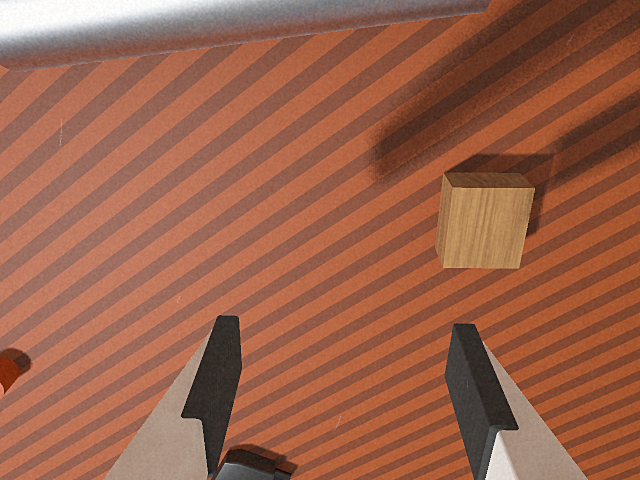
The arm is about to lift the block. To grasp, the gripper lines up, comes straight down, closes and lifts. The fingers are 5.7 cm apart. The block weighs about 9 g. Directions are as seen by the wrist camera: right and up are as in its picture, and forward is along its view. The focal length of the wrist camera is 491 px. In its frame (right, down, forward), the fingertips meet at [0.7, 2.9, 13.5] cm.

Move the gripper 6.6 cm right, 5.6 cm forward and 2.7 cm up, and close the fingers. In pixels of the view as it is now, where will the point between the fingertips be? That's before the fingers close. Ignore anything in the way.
[505, 244]

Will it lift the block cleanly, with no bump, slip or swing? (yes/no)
yes

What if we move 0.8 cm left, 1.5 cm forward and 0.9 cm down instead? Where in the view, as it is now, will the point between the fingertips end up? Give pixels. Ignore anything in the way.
[316, 365]

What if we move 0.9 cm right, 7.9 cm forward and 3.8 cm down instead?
[355, 394]

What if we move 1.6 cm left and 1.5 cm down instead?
[286, 399]

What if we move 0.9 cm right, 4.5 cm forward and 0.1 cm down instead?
[362, 323]

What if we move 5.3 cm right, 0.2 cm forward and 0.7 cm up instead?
[533, 321]

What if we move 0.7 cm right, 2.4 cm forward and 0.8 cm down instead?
[360, 354]
